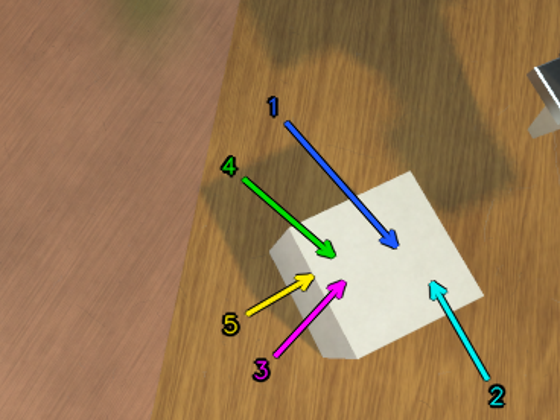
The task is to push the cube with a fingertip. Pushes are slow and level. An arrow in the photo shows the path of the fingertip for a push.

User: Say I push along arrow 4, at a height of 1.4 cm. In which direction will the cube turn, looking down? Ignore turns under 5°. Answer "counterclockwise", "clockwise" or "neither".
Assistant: neither
